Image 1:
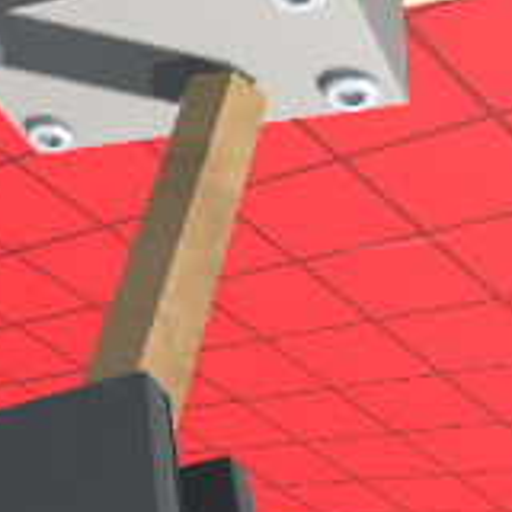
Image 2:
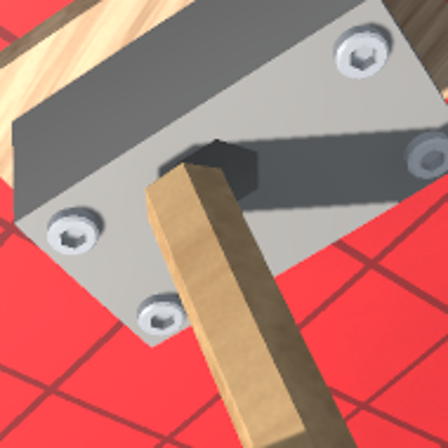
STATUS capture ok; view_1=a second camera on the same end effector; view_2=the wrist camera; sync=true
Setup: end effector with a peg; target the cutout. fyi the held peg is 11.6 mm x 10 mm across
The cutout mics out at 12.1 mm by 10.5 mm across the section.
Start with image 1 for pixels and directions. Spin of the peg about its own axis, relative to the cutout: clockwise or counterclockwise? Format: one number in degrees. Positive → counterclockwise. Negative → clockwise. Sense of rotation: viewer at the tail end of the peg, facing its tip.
0

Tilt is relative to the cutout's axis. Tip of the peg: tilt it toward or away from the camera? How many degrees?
Toward, 10°
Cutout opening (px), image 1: (190, 83)
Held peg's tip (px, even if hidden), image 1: (226, 99)
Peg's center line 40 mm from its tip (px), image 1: (145, 355)
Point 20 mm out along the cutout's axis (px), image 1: (175, 215)
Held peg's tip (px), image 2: (182, 191)
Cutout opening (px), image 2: (218, 176)
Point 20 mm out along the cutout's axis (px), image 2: (247, 281)
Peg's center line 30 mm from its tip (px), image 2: (267, 379)
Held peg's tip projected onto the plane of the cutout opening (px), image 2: (181, 182)
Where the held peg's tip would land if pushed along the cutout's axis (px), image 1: (227, 88)
